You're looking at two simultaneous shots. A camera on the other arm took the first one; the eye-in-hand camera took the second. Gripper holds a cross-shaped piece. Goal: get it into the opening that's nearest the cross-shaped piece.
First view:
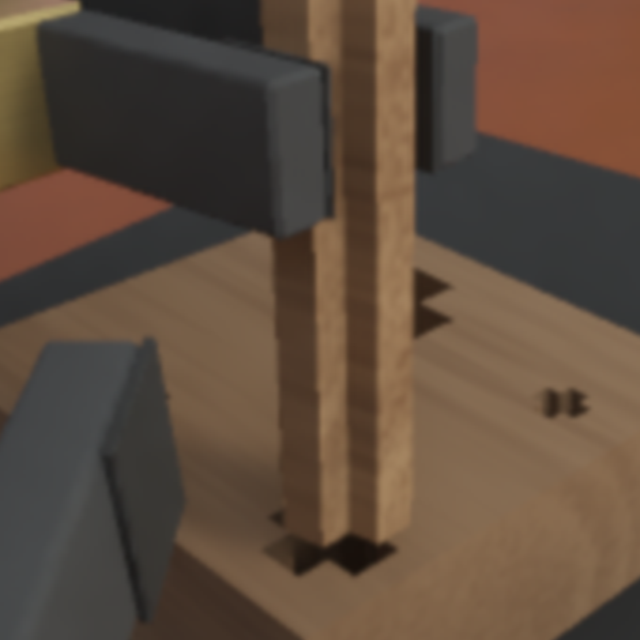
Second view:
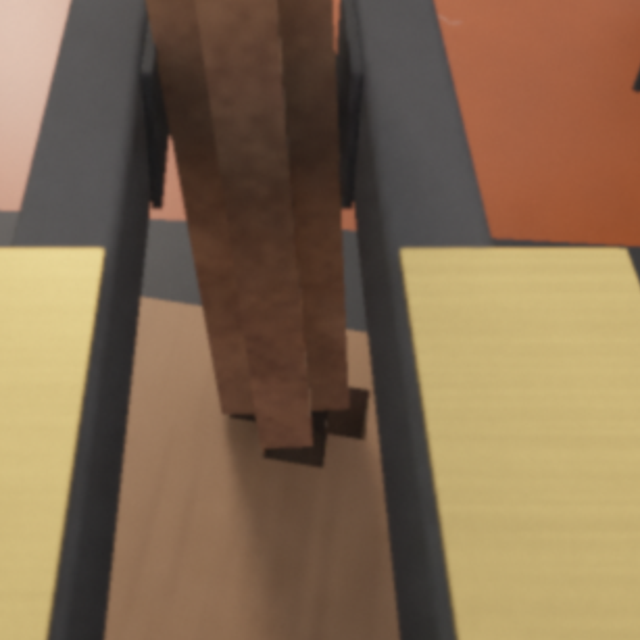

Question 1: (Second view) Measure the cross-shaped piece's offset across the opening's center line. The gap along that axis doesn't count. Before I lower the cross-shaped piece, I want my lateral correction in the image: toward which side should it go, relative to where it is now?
The right.
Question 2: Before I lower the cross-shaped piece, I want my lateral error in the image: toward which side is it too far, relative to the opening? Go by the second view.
The left.
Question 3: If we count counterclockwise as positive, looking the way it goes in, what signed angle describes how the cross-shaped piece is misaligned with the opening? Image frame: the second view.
9°
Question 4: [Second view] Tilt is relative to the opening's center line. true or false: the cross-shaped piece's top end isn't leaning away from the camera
true
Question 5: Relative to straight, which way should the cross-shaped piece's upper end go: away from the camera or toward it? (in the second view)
Its upper end should go away from the camera.
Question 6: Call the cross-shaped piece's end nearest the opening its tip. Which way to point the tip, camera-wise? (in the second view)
Toward the camera.
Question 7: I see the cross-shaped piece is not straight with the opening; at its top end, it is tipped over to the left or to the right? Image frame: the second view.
It is tipped to the left.
